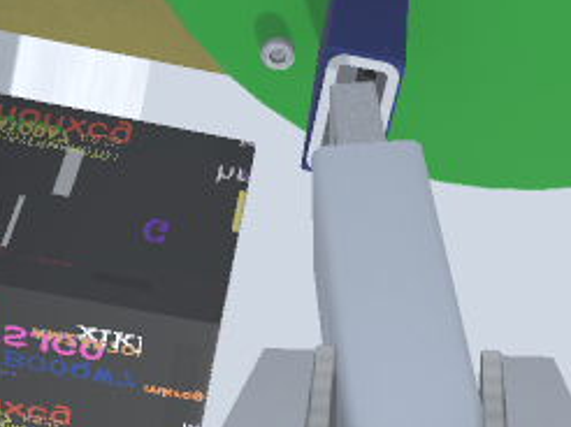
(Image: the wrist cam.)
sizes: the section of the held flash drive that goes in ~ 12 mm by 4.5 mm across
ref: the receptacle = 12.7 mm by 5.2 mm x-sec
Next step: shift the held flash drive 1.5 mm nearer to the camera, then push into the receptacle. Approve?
No. That move goes the wrong way. Tilt the held flash drive's rear end 10° to the left and 5° nearer to the camera, pivoting on its tip. Twist it 11° clockwise, as seen from its rear end. Move the held flash drive 1.5 mm further from the camera. Then guide it straight in.
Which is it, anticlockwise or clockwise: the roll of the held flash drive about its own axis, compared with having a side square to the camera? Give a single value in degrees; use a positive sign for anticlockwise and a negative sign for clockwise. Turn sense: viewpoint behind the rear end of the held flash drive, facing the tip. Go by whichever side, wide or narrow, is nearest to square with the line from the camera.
-8
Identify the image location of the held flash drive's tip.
(351, 128)
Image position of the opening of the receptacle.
(351, 118)
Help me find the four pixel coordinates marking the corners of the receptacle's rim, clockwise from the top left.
(339, 63), (388, 73), (364, 172), (316, 162)
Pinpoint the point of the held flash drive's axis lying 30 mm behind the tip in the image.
(390, 353)
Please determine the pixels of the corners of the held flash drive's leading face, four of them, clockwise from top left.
(329, 82), (374, 79), (373, 172), (330, 175)
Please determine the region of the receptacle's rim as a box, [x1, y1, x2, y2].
[316, 63, 388, 172]
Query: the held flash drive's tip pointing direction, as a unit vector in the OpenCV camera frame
[-0.13, -0.60, 0.79]
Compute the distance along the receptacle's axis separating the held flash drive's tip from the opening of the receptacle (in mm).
4.1 mm
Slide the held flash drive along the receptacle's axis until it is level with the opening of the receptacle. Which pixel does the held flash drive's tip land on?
(354, 107)
